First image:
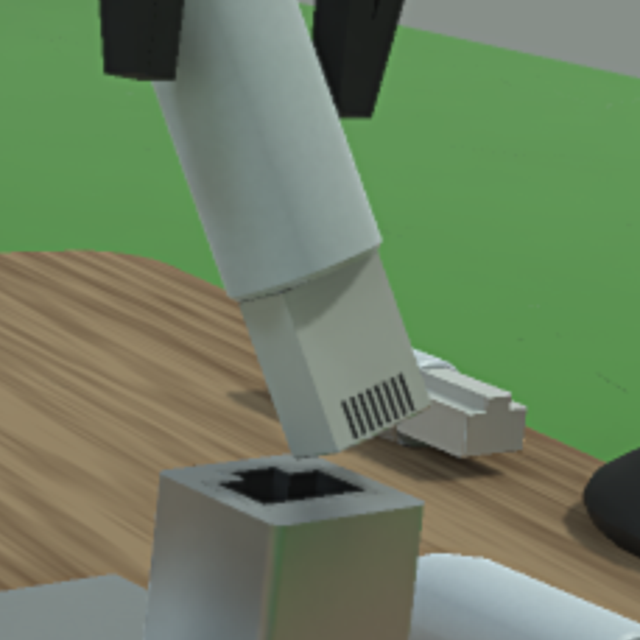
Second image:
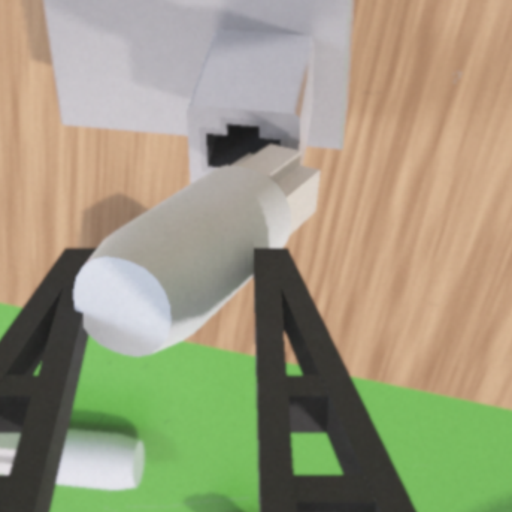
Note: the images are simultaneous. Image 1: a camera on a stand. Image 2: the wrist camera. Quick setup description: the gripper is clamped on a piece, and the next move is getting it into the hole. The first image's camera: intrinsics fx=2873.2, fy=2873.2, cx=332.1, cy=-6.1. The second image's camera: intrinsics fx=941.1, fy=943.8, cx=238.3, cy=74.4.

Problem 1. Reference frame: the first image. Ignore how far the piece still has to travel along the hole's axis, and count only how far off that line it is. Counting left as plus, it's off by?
-6 mm
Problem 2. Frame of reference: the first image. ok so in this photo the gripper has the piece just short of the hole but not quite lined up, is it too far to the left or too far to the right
too far to the right
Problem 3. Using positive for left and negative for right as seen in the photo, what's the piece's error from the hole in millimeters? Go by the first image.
-6 mm
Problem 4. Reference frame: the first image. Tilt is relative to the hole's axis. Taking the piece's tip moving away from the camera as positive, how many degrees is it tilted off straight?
-6°
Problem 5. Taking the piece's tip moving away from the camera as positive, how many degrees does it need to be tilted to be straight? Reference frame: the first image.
6°
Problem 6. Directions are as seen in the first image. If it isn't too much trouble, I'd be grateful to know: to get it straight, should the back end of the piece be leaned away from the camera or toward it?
Toward
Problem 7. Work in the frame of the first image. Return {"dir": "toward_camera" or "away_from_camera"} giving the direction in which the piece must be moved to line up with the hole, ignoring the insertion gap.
{"dir": "toward_camera"}
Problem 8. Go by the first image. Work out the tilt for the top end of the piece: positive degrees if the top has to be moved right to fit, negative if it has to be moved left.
+26°
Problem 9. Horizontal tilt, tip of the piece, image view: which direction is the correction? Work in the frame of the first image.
Left
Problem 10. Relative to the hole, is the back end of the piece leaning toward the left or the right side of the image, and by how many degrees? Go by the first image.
Toward the left side, 26 degrees
